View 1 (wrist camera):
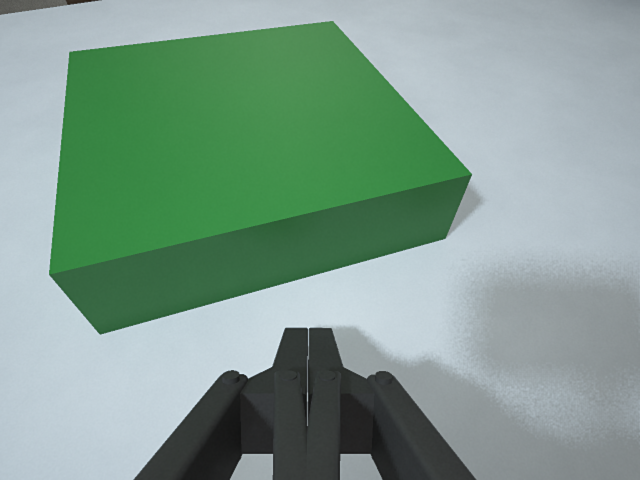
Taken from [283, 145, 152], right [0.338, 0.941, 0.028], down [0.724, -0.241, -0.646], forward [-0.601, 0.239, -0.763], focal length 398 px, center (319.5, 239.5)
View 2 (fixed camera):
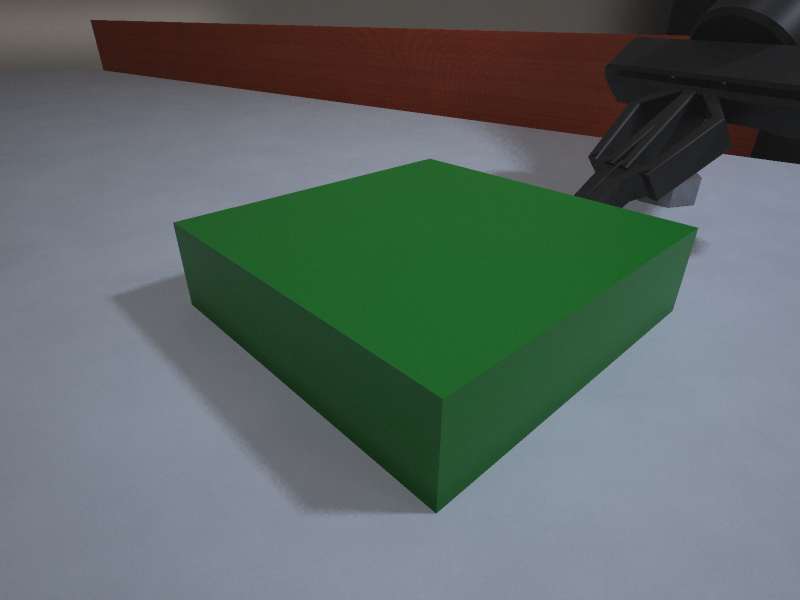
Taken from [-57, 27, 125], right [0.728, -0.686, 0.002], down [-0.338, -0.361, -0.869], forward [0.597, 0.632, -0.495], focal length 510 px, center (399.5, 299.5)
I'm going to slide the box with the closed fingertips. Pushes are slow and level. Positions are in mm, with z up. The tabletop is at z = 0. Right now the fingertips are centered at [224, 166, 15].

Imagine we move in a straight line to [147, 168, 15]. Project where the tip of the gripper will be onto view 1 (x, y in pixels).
[262, 207]

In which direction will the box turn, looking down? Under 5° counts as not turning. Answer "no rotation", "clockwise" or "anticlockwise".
no rotation

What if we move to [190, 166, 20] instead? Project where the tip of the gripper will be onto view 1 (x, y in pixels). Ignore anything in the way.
[281, 269]

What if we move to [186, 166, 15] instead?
[279, 270]

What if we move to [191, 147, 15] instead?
[238, 293]

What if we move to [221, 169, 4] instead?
[315, 354]

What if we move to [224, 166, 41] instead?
[308, 313]
